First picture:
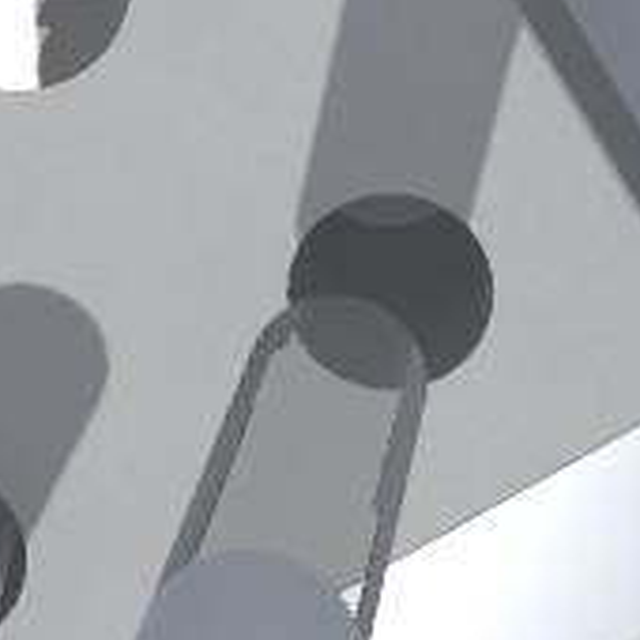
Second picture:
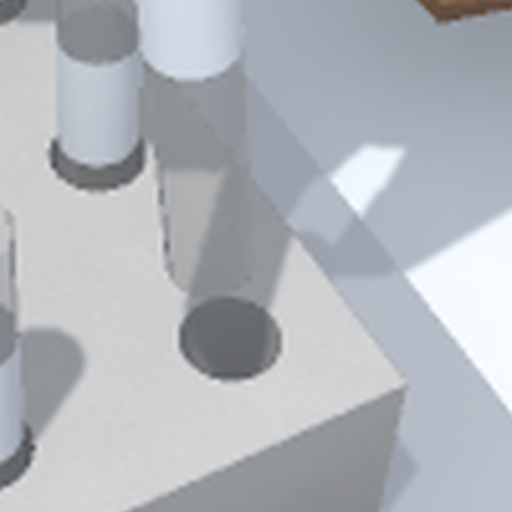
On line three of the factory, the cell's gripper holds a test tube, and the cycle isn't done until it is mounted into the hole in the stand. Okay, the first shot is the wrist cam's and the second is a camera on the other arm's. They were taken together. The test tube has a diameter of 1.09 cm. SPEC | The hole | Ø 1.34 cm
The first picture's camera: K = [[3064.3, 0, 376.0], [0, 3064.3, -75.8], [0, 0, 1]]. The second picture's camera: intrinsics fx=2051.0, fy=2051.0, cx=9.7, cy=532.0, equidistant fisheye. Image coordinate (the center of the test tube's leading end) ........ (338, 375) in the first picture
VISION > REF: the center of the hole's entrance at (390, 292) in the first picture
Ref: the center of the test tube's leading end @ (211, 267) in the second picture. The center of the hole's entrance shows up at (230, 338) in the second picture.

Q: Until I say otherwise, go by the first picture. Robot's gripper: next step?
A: Tilt the test tube's back end 6 degrees right, pivoting on its tip. Move the test tube 3.2 mm right. Then slide it straight in.
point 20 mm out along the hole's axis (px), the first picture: (391, 405)
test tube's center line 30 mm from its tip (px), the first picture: (274, 581)
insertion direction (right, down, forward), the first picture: [0.00, -0.21, 0.98]
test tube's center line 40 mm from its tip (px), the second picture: (191, 34)
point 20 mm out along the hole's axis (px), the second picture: (239, 239)
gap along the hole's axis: 14.6 mm
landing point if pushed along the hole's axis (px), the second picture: (205, 338)
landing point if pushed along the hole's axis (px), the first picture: (341, 295)
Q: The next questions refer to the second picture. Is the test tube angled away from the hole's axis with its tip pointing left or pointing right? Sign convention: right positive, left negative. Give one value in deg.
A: 6
